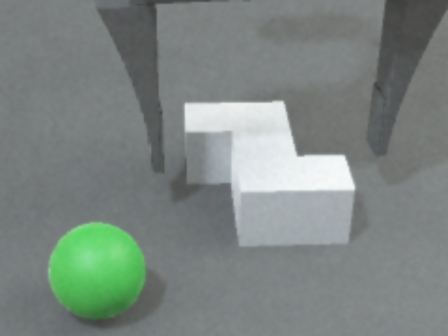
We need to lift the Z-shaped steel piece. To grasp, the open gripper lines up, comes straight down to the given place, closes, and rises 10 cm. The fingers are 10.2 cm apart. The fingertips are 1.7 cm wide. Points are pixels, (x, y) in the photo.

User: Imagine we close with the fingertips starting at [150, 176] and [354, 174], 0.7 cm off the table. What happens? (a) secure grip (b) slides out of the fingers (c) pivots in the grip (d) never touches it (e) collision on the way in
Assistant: a
